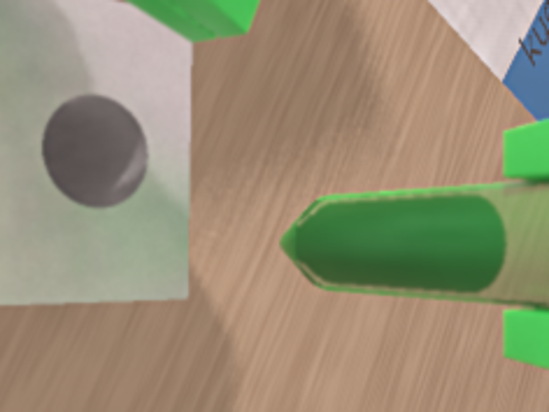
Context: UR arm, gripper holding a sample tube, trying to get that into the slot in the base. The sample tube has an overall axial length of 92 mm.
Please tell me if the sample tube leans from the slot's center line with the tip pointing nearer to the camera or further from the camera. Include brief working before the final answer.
Tip at (289, 242)
50 mm back along its center line: (464, 243)
If it were straight, that would be at (495, 242)
The difference has a component of 28.9 px nearer to the camera
At about 3.96 px/mm, that's 28.9 / 3.96 = 7.3 mm
Its back end leans asin(7.3 / 50) = 8° that way, so its tip points further from the camera
Final answer: Further

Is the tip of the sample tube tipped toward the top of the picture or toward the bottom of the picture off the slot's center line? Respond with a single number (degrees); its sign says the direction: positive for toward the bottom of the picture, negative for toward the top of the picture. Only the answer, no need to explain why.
1

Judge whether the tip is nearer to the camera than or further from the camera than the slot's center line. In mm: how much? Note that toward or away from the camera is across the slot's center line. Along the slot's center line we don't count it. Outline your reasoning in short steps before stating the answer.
Tip at (289, 242), slot at (97, 151)
Gap along the axis ≈ 3.5 mm
Pushed straight in, it lands at (277, 242)
Its miss has a component of 171.5 px further from the camera
Scale that way ≈ 4.65 px/mm
Offset = 171.5 / 4.65 = 36.9 mm
Final answer: Further, 36.9 mm

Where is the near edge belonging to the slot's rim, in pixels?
(42, 151)

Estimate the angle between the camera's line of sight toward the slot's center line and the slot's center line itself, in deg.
29°

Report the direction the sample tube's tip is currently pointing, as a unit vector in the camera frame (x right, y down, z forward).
[-0.63, 0.00, 0.77]
